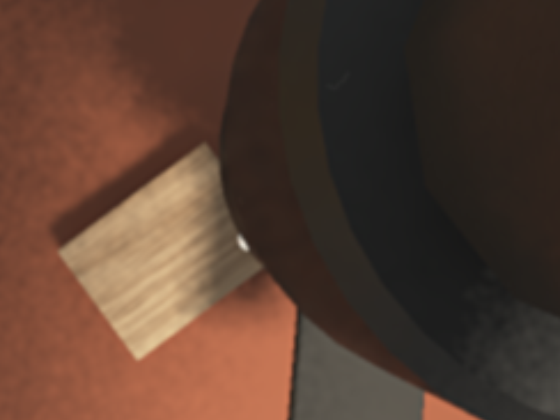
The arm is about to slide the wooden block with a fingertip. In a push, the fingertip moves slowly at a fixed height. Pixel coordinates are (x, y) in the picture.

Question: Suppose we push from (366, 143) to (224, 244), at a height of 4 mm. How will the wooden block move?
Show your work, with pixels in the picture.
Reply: In the picture, it goes mostly left.
The center of mass is at (169, 250).
The push's line passes below the center of mass.
Pushing left, below the center of mass, turns it clockwise.
Answer: It slides, and turns clockwise by about 15° (seen from above).
